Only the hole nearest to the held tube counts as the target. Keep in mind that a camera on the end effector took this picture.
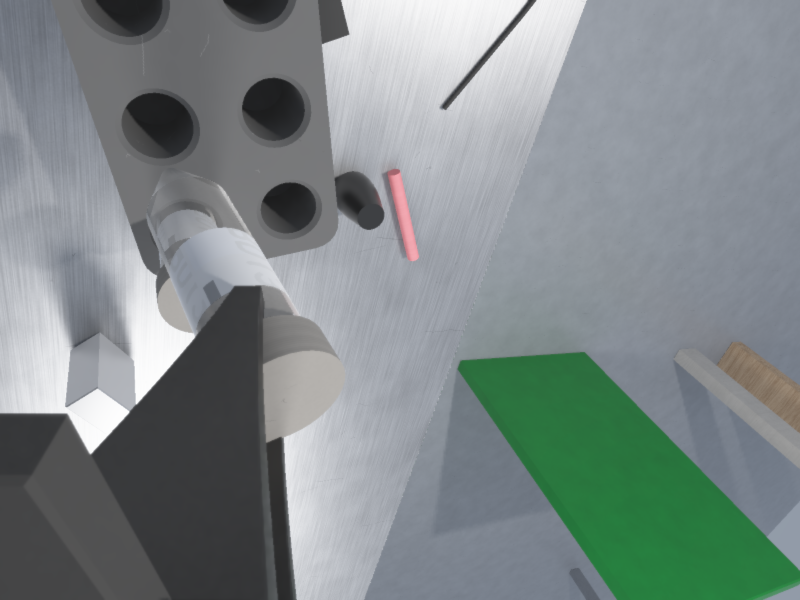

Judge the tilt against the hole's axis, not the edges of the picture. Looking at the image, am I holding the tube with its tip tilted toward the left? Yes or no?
Yes
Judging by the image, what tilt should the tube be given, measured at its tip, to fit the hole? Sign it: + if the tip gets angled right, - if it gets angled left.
9°
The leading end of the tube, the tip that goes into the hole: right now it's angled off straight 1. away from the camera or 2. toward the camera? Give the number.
2
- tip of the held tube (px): (171, 176)
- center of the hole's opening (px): (158, 128)
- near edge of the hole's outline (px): (152, 94)
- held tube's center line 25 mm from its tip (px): (195, 222)
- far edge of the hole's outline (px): (164, 160)
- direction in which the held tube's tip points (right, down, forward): [-0.50, -0.63, 0.59]
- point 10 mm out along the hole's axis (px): (160, 138)
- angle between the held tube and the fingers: 31°
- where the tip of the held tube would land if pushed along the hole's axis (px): (162, 128)
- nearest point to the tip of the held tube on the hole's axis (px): (166, 176)
